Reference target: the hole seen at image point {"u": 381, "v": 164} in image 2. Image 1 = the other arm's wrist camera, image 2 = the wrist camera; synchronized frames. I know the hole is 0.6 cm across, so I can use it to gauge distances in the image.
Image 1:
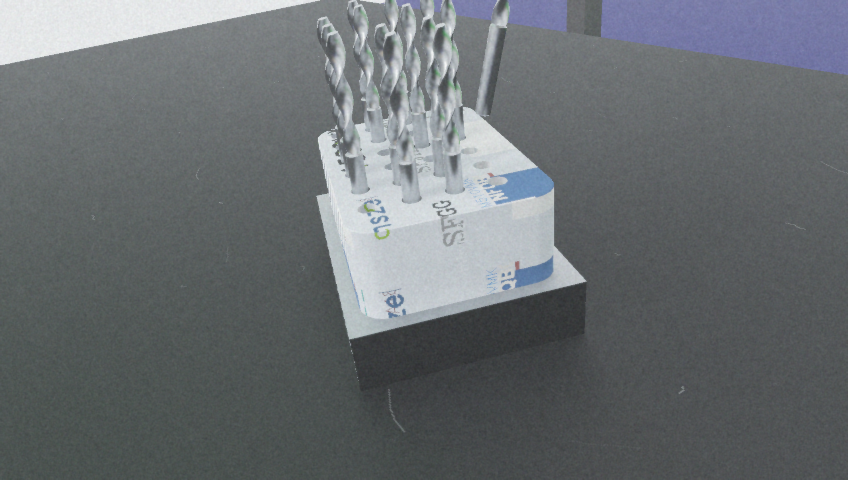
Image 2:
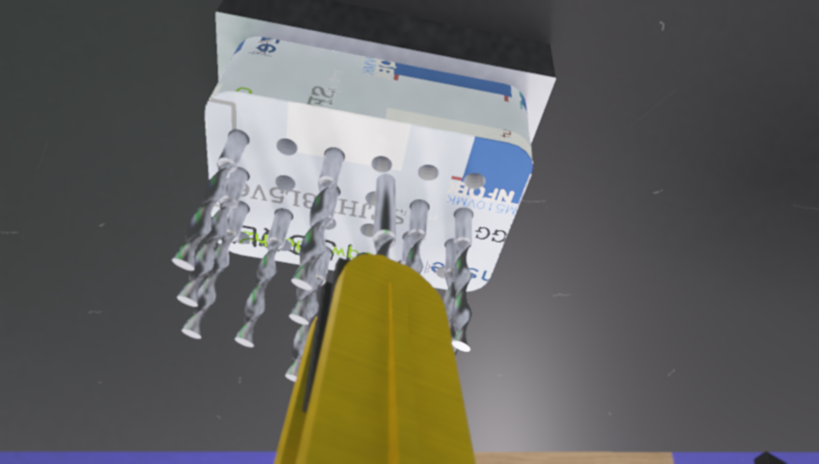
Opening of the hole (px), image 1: (469, 150)
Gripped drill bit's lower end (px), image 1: (482, 114)
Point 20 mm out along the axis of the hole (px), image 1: (465, 92)
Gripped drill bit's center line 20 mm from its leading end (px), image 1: (493, 51)
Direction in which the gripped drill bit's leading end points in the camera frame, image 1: [-0.12, 0.86, 0.50]
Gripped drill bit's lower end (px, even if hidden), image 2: (385, 181)
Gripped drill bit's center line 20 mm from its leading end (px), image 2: (384, 222)
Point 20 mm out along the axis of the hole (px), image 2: (373, 213)
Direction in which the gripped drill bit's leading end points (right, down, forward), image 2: [-0.02, -0.54, 0.84]
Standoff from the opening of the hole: 12.4 mm
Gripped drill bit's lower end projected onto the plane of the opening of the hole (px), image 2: (390, 152)
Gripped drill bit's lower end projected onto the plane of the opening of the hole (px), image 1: (484, 149)
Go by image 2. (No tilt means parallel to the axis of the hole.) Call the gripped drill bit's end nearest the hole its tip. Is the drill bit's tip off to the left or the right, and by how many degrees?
The left, 3°
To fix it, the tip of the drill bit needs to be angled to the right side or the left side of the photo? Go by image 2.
It needs to be angled to the right side.
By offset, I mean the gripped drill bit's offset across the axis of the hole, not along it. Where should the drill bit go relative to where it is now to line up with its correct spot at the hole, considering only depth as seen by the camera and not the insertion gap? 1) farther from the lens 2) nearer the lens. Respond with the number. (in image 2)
1
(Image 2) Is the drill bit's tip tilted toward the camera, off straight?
No.
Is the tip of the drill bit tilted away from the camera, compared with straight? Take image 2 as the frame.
Yes
